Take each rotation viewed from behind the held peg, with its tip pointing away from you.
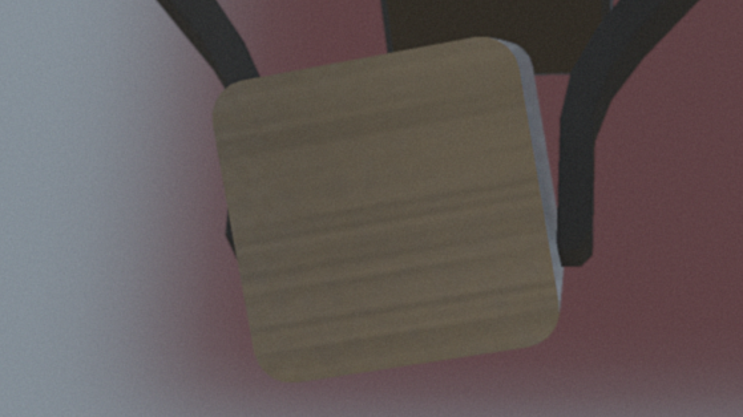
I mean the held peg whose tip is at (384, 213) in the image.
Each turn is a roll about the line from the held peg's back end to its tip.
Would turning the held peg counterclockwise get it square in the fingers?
Yes
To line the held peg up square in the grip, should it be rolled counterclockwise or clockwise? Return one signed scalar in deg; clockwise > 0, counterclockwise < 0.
-9
